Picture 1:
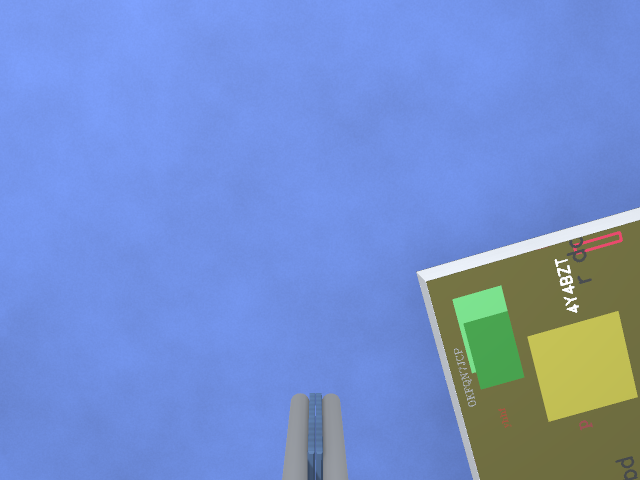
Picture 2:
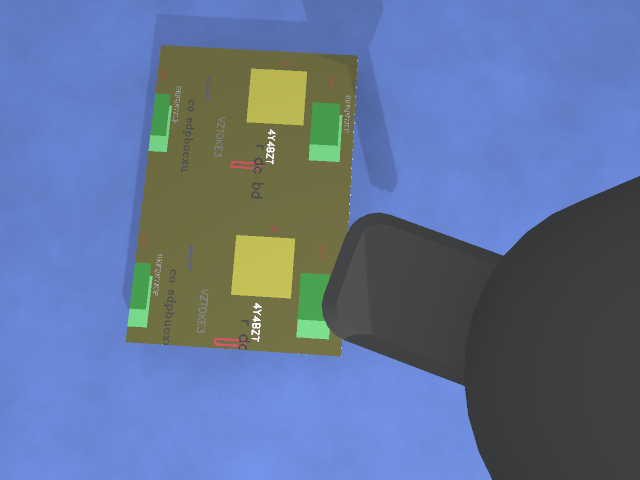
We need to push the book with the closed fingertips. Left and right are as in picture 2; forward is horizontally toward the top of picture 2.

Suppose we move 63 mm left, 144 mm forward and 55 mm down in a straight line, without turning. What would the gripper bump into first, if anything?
The book
